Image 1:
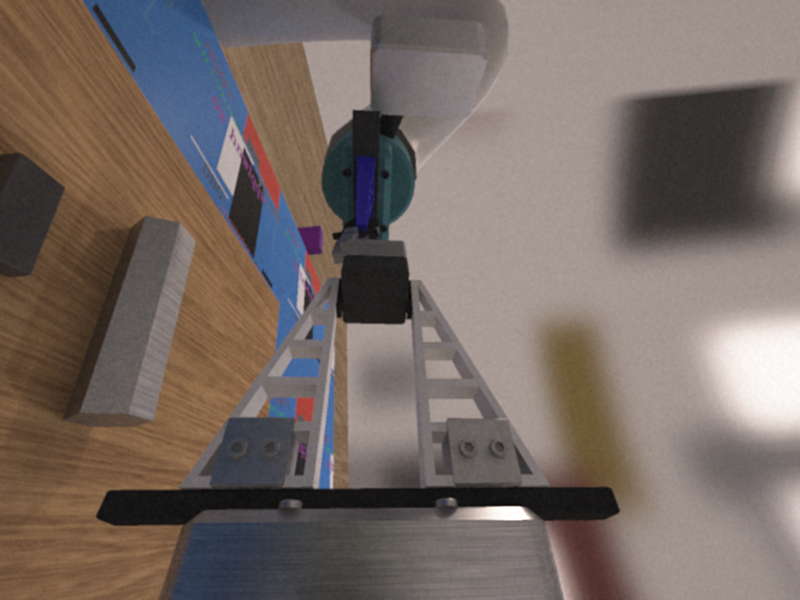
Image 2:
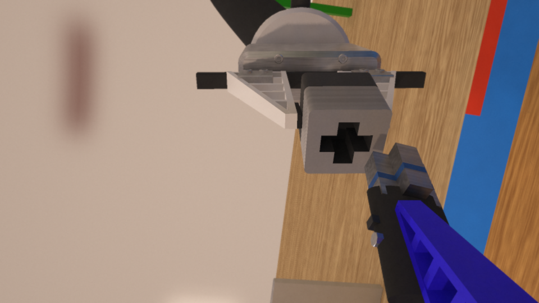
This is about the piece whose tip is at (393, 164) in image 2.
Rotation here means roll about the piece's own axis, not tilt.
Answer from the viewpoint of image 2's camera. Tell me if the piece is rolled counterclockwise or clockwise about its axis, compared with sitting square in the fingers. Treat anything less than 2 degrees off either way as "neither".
Clockwise
